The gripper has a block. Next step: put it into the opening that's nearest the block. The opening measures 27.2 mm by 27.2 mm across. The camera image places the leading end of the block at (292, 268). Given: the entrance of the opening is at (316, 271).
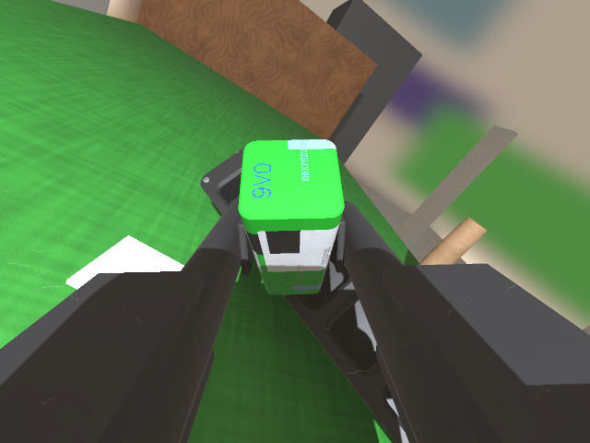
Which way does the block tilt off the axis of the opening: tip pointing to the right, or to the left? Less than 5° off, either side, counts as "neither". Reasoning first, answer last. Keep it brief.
Tip at (292, 268)
50 mm back along its center line: (291, 218)
If it were straight, that would be at (270, 224)
The difference has a component of 21.7 px to the right
At about 2.94 px/mm, that's 21.7 / 2.94 = 7.4 mm
Its rear end leans asin(7.4 / 50) = 9° that way, so its tip points to the left
Answer: Left
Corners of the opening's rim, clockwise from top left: (280, 269), (319, 237), (353, 274), (313, 309)
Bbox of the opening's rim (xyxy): [280, 237, 353, 309]
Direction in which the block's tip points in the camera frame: [0.01, 0.50, 0.86]
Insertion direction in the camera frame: [0.15, 0.46, 0.87]
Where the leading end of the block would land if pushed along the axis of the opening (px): (295, 273)
